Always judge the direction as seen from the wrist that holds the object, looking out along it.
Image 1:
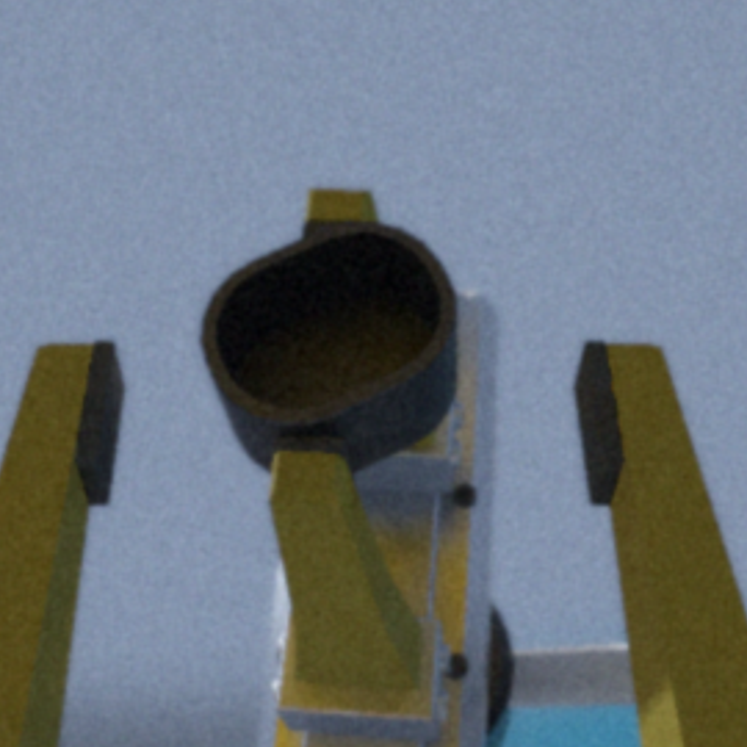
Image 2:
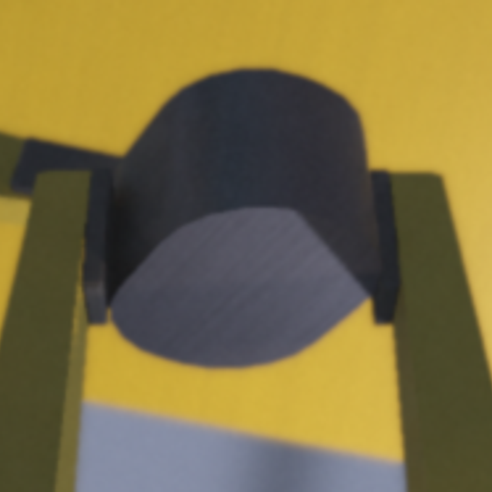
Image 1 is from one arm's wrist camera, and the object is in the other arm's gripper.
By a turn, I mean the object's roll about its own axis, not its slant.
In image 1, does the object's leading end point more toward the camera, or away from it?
toward
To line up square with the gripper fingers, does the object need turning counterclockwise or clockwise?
counterclockwise
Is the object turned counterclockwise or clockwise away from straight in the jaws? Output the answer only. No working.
clockwise
